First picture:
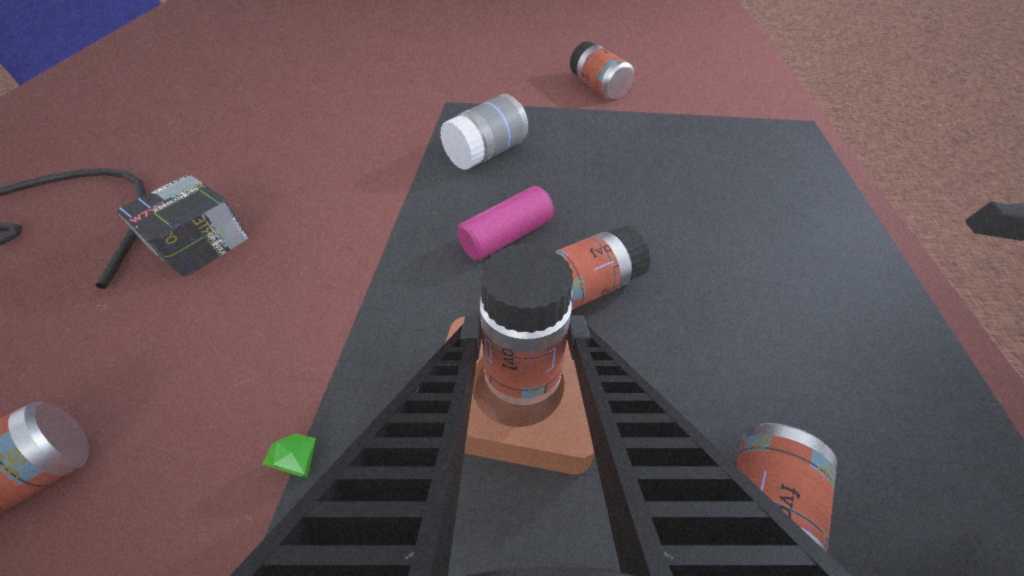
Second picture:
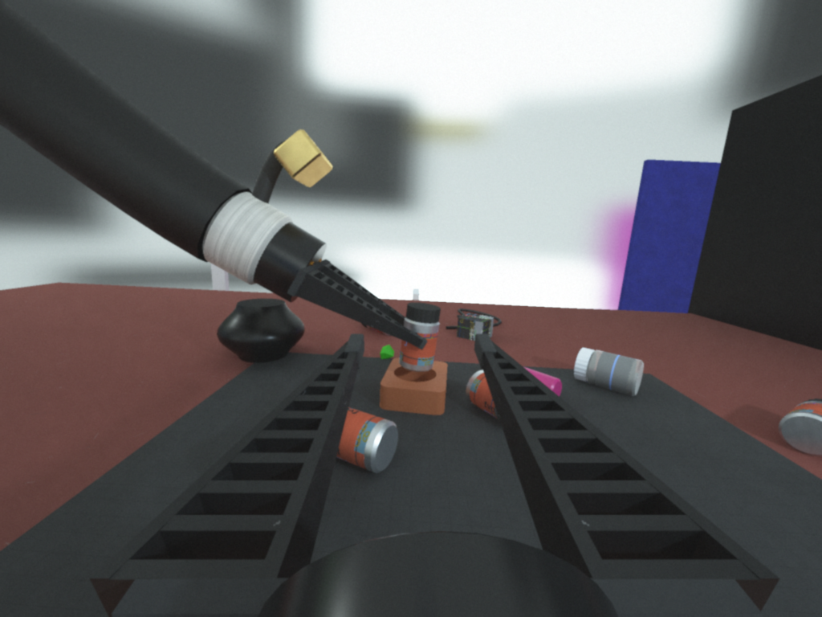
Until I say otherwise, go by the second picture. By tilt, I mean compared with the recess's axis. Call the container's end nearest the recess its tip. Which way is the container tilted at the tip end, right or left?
Left

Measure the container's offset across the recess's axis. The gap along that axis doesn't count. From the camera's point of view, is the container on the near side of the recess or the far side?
The near side.

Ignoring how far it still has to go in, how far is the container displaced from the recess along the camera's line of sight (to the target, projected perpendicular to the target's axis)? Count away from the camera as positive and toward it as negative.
-2.0 mm

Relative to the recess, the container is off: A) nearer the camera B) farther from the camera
A
